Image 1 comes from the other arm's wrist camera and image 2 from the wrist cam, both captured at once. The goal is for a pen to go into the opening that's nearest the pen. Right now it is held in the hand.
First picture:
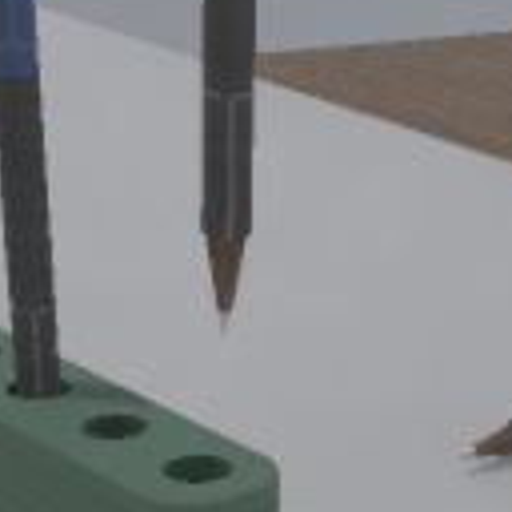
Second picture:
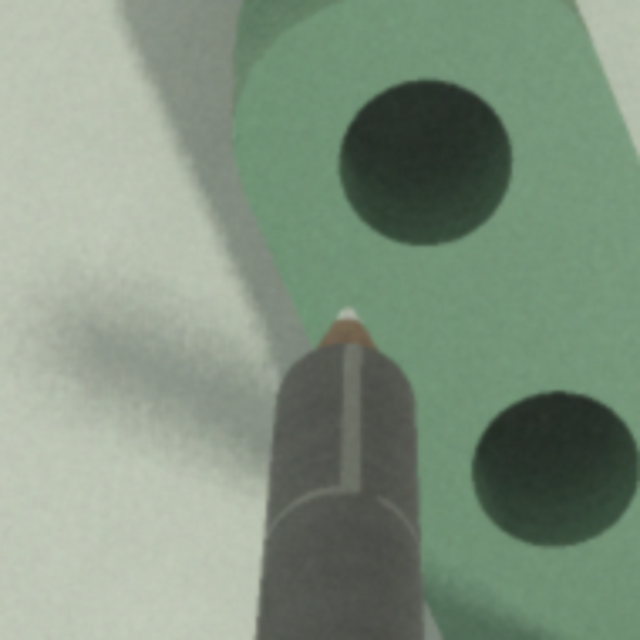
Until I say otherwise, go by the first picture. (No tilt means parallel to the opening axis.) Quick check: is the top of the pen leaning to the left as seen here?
No.

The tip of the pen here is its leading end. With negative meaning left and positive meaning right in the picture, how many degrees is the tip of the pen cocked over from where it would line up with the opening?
-2°

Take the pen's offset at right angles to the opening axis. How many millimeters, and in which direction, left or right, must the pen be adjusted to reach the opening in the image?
4.9 mm, left

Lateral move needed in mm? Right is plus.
-4.9 mm

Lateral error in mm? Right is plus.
4.9 mm

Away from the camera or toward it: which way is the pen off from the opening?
away

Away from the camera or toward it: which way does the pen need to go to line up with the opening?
toward

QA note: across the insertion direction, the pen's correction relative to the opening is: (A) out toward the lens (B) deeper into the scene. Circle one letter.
A
